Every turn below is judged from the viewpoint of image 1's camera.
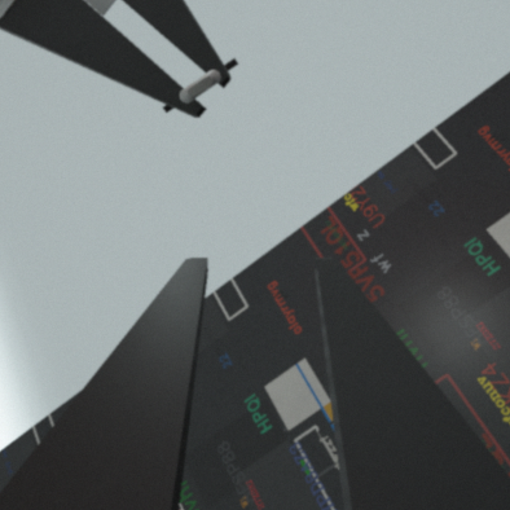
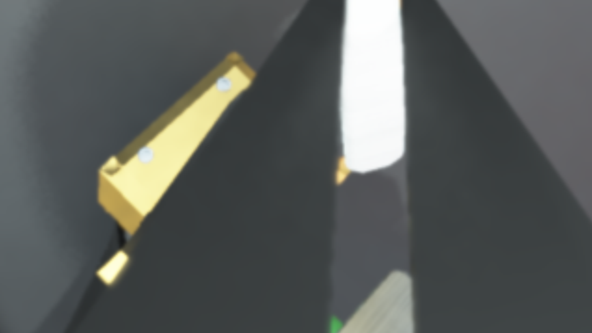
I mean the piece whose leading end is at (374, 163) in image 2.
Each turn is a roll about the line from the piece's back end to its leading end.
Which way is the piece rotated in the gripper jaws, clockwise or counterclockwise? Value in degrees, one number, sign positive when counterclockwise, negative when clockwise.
-15.7
